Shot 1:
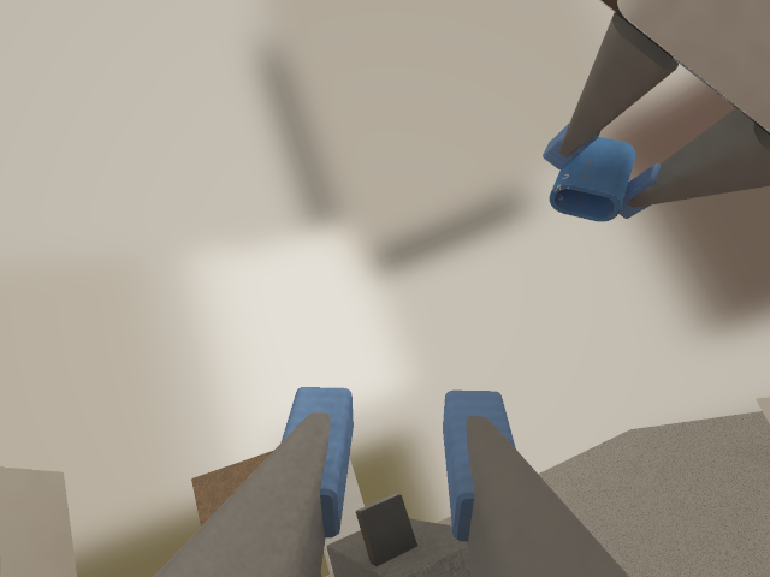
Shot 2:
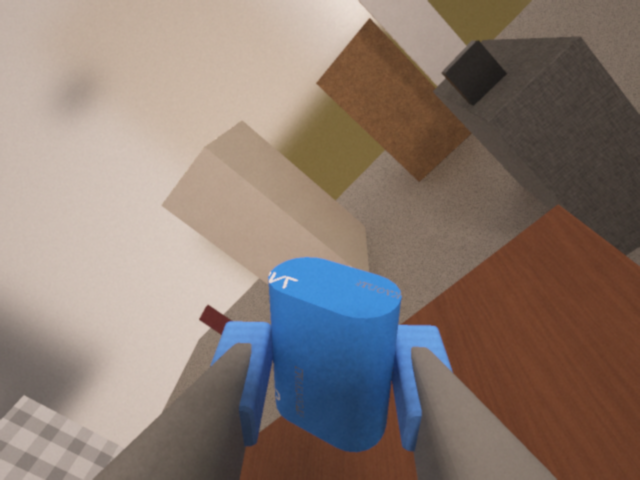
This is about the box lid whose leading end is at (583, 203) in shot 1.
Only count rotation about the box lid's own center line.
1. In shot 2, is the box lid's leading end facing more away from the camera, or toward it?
away
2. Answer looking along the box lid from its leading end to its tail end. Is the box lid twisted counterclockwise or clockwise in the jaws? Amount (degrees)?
counterclockwise, 30 degrees
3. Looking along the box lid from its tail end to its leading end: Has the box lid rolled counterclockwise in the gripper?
no
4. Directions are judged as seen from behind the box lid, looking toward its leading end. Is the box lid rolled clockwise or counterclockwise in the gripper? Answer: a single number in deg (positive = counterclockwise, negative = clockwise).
-30
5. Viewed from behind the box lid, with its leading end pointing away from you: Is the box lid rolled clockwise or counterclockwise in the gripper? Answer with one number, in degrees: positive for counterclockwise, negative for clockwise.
-30
